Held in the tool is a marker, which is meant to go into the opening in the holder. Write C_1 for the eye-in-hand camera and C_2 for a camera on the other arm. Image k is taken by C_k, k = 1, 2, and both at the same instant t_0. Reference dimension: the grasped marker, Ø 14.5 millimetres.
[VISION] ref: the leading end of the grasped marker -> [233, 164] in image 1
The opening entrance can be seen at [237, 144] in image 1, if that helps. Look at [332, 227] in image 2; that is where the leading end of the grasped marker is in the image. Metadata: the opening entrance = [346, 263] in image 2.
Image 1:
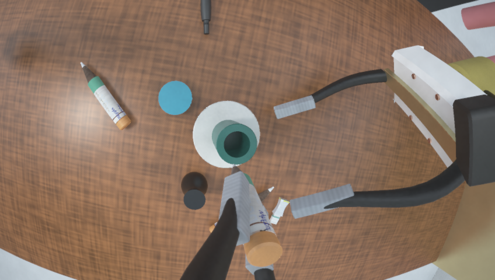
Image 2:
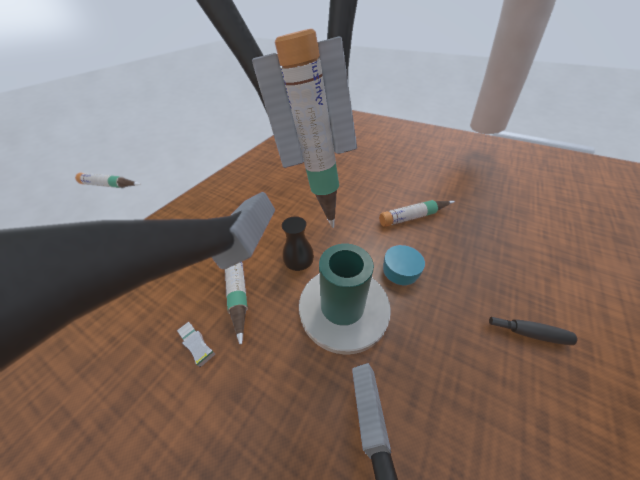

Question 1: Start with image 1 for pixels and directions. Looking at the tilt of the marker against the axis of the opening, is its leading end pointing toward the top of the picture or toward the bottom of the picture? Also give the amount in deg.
up, 10°

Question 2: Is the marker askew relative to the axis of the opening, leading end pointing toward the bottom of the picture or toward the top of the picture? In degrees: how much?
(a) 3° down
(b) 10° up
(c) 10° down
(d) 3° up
b

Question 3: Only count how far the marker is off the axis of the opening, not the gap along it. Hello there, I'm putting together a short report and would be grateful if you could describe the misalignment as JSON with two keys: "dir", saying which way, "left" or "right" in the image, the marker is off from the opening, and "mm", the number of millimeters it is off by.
{"dir": "left", "mm": 6.4}

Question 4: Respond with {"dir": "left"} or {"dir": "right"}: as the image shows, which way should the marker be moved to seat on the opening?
{"dir": "right"}

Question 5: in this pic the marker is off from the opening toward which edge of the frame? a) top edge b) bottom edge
b
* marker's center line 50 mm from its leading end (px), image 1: [247, 205]
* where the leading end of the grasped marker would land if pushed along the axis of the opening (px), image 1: [229, 158]
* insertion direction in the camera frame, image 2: [0.02, 0.68, 0.73]
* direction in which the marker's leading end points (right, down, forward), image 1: [-0.19, -0.32, 0.93]
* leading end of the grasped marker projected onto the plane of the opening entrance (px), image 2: [332, 251]
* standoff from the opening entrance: 2.16 cm
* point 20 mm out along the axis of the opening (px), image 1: [242, 149]
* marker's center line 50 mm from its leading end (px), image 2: [315, 140]
